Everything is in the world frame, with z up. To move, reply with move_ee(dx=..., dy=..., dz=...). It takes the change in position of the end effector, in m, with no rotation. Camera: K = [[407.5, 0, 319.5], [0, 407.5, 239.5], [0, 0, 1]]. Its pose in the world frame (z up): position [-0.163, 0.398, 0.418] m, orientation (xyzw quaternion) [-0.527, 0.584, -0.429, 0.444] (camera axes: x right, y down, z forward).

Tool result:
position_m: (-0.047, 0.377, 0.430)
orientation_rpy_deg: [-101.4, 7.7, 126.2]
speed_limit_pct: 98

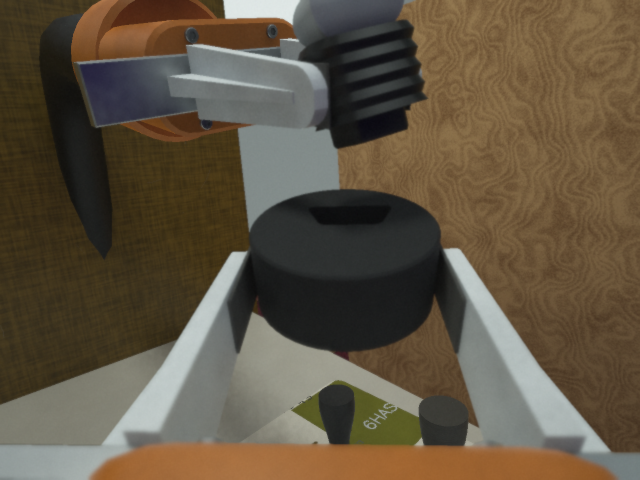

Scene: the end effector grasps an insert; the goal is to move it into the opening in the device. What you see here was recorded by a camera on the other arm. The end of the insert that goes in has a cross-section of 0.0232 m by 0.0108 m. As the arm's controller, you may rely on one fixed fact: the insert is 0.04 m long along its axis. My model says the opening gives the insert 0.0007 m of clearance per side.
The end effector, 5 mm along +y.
move_ee(dx=0.000, dy=0.005, dz=0.000)
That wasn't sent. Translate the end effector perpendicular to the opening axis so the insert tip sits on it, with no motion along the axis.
move_ee(dx=-0.009, dy=0.009, dz=-0.002)
